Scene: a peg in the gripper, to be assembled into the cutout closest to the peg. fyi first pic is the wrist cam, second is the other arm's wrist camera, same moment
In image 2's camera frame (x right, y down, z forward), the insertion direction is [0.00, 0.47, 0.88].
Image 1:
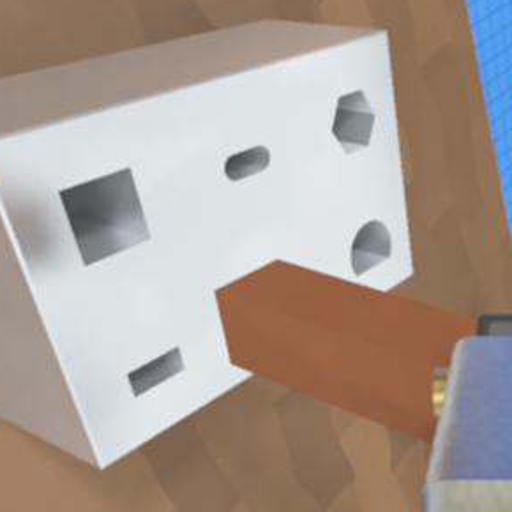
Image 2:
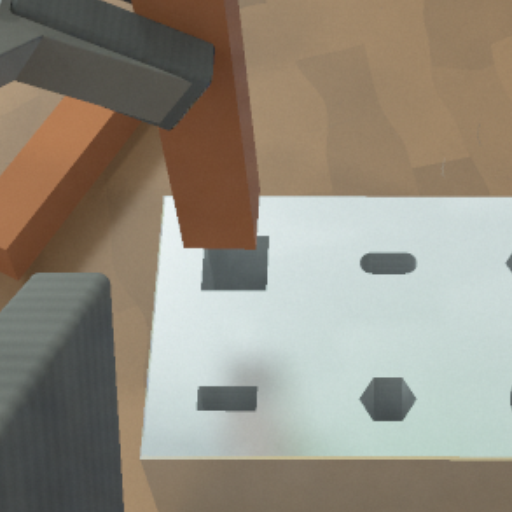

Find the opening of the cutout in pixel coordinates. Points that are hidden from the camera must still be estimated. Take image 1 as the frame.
[107, 216]
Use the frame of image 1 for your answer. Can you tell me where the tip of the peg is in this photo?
[254, 311]
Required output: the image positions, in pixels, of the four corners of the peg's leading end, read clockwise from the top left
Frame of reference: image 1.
[213, 290], [277, 258], [289, 329], [230, 364]
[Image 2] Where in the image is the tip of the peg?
[222, 218]
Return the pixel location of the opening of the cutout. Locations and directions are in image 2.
[235, 262]
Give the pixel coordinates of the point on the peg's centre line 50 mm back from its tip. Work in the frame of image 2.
[197, 63]
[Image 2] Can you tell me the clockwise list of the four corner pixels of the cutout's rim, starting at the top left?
[204, 235], [269, 235], [266, 290], [200, 290]
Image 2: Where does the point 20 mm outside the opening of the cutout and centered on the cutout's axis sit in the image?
[227, 213]
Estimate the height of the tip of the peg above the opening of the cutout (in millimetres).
35.4 mm
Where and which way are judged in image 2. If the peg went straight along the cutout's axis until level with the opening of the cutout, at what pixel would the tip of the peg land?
[237, 306]
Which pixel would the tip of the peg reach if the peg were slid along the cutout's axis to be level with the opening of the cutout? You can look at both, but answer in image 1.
[130, 270]
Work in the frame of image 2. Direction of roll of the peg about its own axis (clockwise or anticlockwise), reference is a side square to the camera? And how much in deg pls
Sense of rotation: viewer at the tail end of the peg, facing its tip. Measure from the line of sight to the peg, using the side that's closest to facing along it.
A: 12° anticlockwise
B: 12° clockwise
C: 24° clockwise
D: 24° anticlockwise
B
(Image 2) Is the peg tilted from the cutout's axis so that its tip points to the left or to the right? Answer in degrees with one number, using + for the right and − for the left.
0
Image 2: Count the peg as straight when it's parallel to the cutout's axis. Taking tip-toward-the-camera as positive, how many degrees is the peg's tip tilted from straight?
-2 degrees
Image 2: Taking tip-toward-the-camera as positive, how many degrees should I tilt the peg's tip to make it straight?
2 degrees
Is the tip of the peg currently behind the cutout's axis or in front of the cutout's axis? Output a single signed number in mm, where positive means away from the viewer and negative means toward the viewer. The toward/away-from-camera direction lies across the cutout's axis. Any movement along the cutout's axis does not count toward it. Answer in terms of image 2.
-11.8
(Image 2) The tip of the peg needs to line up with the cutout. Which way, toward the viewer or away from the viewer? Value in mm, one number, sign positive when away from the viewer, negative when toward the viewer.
11.8
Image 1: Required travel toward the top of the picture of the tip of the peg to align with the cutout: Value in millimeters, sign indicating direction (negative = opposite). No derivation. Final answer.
8.8
